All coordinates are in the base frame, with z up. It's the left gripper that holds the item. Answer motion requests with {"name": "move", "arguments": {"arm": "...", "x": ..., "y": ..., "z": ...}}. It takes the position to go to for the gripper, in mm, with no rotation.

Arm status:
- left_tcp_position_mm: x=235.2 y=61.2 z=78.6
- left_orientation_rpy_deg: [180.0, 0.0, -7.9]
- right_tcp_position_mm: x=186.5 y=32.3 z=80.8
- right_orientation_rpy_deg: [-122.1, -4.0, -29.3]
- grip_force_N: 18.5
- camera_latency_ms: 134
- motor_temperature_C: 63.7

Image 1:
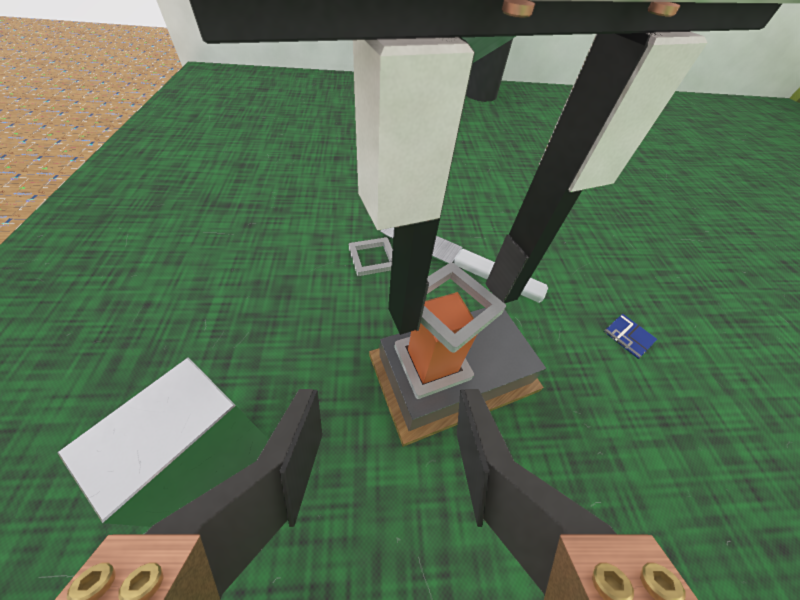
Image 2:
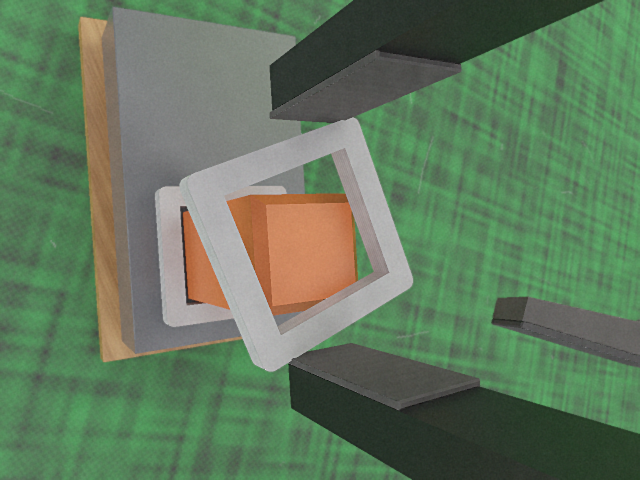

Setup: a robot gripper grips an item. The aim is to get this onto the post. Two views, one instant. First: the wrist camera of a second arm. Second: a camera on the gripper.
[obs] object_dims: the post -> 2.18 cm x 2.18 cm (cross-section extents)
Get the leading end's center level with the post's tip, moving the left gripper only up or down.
{"name": "move", "arguments": {"arm": "left", "x": 235.2, "y": 61.2, "z": 78.5}}

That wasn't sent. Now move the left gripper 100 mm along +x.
{"name": "move", "arguments": {"arm": "left", "x": 335.2, "y": 61.2, "z": 78.6}}
